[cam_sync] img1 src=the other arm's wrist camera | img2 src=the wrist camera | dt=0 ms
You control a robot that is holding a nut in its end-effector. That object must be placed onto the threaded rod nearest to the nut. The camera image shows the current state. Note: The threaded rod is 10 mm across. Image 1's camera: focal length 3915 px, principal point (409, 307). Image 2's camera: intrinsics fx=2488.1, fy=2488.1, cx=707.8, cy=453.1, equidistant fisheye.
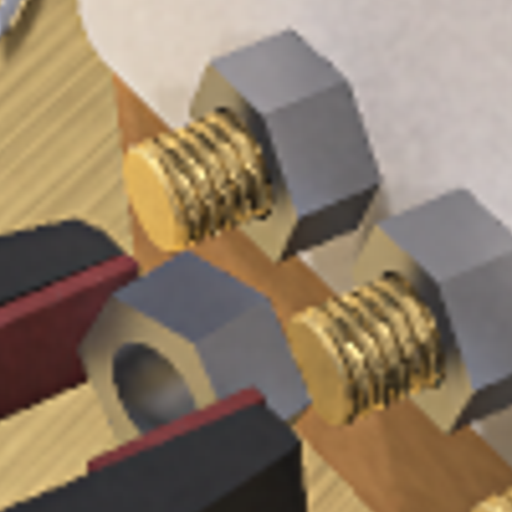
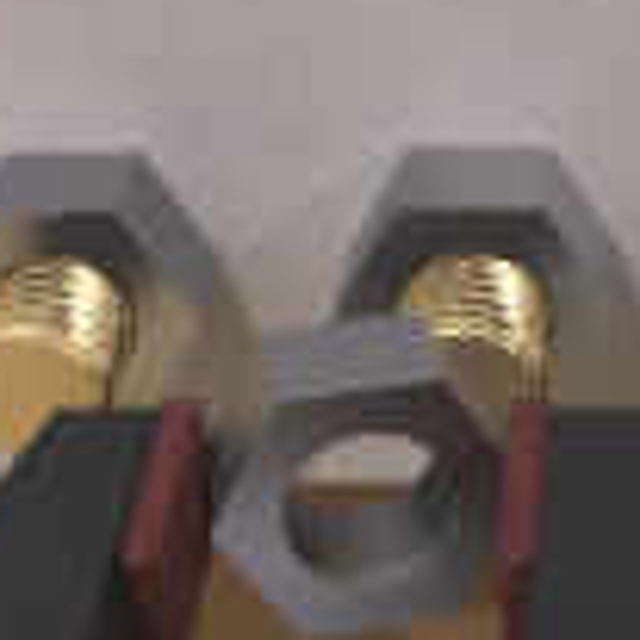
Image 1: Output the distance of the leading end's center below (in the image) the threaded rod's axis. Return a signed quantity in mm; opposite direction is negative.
-4.2

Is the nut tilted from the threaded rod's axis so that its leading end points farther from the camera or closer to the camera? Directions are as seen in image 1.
Farther

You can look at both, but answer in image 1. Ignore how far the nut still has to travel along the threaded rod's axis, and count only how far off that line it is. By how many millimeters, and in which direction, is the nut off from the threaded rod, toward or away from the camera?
4.8 mm away from the camera

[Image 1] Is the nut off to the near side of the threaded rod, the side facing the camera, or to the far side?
far

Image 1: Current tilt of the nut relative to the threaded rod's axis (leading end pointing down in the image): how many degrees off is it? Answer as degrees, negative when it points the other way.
-7.6

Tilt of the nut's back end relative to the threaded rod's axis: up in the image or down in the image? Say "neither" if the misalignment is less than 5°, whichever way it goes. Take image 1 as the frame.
Down
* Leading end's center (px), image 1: (232, 350)
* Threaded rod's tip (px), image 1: (315, 372)
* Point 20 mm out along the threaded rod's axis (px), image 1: (95, 468)
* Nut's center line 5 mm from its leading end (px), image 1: (188, 379)
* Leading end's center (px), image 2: (351, 437)
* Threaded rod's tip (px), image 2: (462, 396)
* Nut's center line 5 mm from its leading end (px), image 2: (362, 480)
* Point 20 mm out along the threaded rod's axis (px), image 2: (433, 602)
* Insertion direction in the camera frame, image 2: [0.00, -0.57, 0.82]
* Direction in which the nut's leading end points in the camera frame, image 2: [-0.25, -0.51, 0.82]
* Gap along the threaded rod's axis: 4.0 mm
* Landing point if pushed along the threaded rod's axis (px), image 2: (359, 400)
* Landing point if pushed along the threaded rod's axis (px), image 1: (275, 332)
